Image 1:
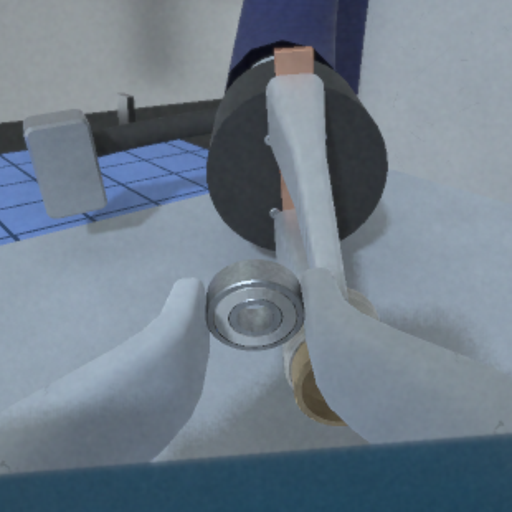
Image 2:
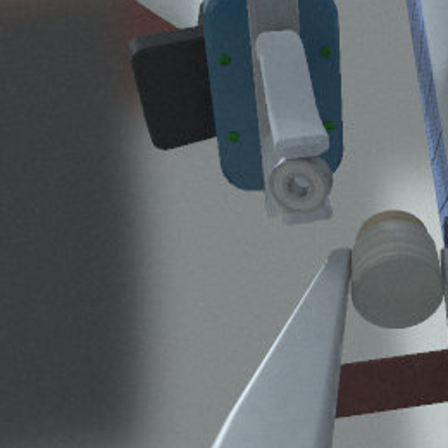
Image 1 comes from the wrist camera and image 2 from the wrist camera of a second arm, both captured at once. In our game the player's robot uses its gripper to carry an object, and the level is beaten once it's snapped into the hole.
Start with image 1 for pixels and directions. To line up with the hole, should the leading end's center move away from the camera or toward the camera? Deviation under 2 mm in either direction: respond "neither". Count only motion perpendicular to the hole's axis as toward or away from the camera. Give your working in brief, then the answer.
Image 1: leading end at (254, 295), hole at (344, 389)
Image 2: leading end at (298, 187), hole at (392, 240)
Let g be the gap along the axis, d the offset away from image 1's camera, and s the offset to the right in image 1
s ≈ -15.6 mm
In image 1 it looks -19.8 mm out along the axis: 0.67 g + 0.74 d + 0.07 s = -19.8
In image 2 it looks -25.8 mm across the axis (right is positive): 0.99 d - 0.17 s = -25.8
Solving: g = 3.8 mm, d = -28.7 mm
Answer: Away
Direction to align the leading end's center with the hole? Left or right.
Right
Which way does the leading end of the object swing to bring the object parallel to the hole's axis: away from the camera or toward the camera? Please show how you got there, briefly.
If it were straight, the object would be seen about 31° from end-on
It's seen about 43° from end-on
Its back end leans 43 - 31 = 12° away from the camera, so its leading end points toward the camera
Answer: Away
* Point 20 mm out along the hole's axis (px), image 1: (361, 464)
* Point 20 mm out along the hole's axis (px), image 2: (388, 204)
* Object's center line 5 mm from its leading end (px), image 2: (303, 179)
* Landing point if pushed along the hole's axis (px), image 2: (297, 193)
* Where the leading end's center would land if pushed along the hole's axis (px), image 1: (254, 285)
